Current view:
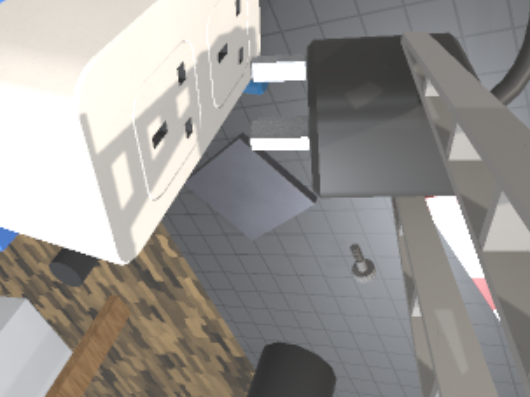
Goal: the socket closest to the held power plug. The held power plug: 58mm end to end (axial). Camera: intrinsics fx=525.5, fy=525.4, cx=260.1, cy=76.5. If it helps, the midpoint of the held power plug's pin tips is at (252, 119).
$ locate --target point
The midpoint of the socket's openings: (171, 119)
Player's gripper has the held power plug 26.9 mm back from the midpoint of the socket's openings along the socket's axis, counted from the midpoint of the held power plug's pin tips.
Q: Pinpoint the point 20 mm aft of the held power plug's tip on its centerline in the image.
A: (322, 116)
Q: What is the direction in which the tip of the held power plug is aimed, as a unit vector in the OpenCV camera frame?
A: [-0.99, 0.04, 0.10]
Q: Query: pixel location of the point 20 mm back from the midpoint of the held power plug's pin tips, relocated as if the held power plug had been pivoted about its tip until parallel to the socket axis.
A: (320, 133)
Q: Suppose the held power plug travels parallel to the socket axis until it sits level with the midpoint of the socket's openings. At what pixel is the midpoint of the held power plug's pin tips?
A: (169, 102)
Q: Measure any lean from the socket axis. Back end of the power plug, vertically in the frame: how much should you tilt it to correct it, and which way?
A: 14°, down
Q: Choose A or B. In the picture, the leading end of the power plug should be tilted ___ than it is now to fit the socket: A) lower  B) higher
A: B
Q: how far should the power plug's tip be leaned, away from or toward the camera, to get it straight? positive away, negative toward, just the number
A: +10°
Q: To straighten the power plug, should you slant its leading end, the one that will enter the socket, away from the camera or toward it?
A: away
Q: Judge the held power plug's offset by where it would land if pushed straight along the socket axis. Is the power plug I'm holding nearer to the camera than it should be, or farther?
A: It's nearer than it should be.
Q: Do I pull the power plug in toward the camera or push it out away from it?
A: Push it out away from the camera, 4.4 mm.
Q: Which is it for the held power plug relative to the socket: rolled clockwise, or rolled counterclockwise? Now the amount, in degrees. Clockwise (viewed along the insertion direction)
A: 2 deg clockwise
